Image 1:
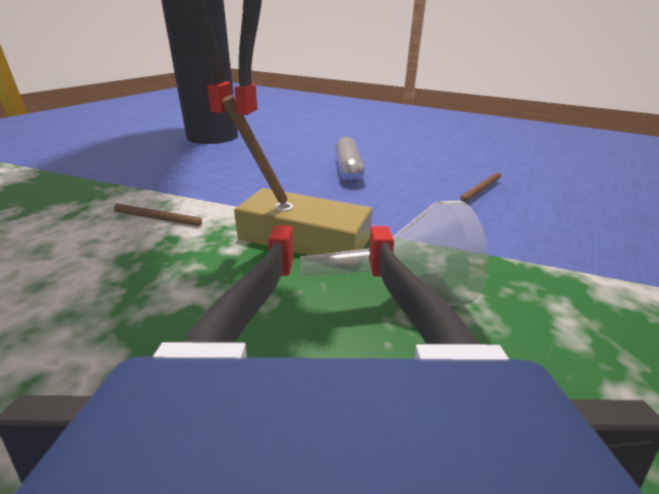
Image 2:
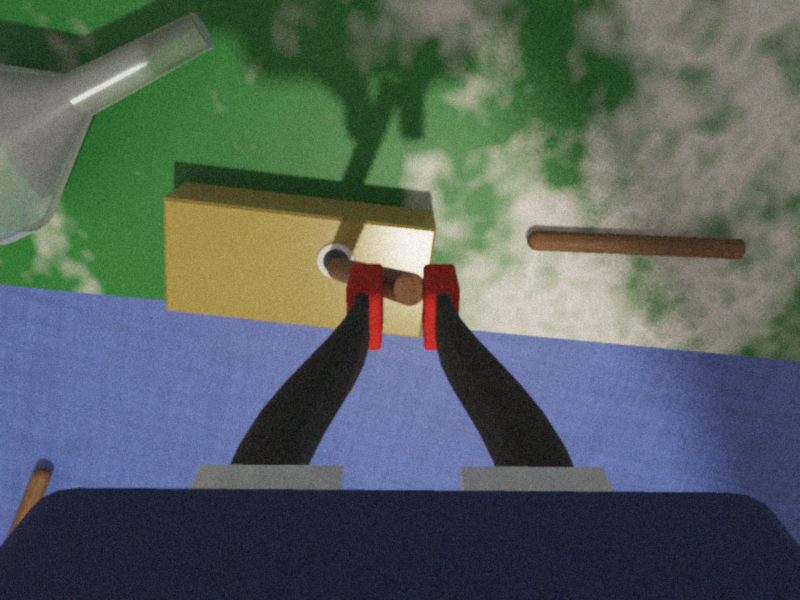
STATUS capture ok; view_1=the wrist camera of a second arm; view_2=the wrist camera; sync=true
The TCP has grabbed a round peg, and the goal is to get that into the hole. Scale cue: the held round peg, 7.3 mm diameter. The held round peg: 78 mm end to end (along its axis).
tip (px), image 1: (284, 202)
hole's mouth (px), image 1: (284, 206)
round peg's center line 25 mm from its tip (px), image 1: (268, 173)
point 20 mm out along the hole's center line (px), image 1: (282, 179)
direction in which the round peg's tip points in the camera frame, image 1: [0.34, 0.69, 0.64]
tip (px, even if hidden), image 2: (336, 268)
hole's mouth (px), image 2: (335, 261)
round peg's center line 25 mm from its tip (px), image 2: (353, 273)
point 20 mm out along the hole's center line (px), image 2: (329, 282)
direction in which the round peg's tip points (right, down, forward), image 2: [-0.30, -0.10, 0.95]
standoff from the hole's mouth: 1.8 mm
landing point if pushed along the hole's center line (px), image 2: (336, 266)
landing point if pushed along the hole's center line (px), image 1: (284, 204)
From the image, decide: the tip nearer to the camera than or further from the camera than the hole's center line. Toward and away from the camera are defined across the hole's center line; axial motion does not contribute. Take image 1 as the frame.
further
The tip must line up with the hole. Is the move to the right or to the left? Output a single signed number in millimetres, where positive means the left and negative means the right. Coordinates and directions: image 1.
0.5
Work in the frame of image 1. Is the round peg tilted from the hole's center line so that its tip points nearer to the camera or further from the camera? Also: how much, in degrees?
further, 8.0°
